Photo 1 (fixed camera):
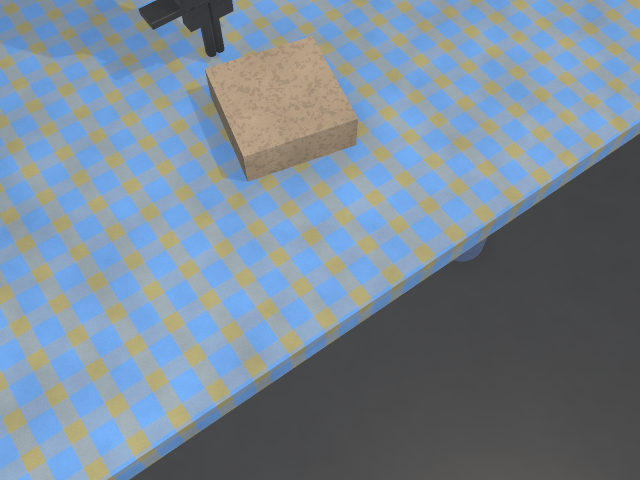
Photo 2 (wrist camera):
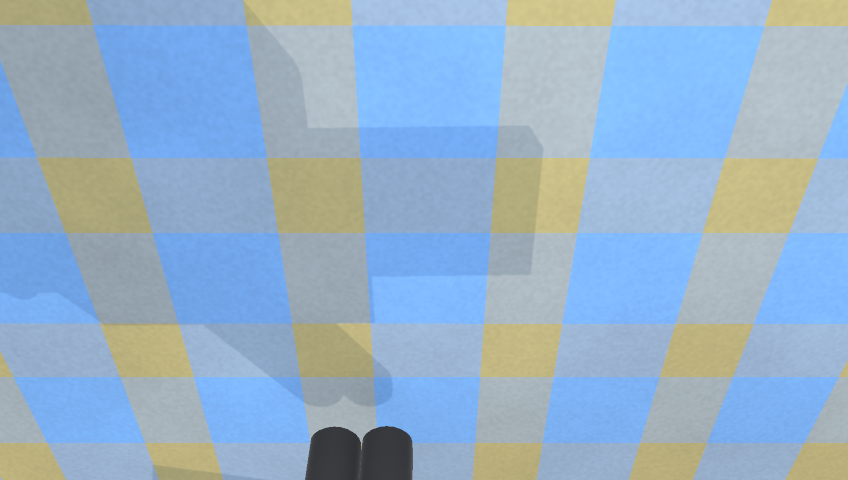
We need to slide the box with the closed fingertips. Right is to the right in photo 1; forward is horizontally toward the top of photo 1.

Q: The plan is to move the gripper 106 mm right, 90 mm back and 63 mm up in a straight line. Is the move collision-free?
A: No
